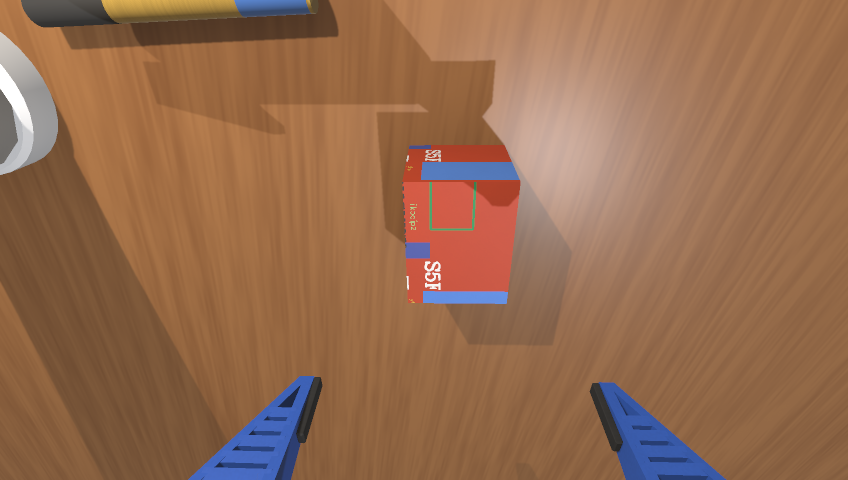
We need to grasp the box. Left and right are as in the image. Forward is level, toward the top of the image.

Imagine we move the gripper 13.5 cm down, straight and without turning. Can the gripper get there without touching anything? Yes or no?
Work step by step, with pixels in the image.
Path of the gripper's tip: (454, 383) to (447, 208)
Height above the table: 14.0 cm to 0.5 cm
Nothing is in the way.
Answer: Yes

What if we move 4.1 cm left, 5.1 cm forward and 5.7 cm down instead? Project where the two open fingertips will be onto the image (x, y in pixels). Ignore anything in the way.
(240, 179) and (468, 180)

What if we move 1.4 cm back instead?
(327, 406) and (582, 412)

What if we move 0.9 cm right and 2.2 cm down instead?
(358, 336) and (595, 340)

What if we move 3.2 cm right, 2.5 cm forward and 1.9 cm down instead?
(415, 292) and (680, 296)

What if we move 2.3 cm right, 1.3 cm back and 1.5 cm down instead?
(393, 372) and (631, 377)

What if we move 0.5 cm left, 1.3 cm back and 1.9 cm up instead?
(298, 454) and (585, 462)

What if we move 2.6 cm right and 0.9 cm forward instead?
(394, 364) and (674, 370)

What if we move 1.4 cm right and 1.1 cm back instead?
(364, 402) and (623, 408)
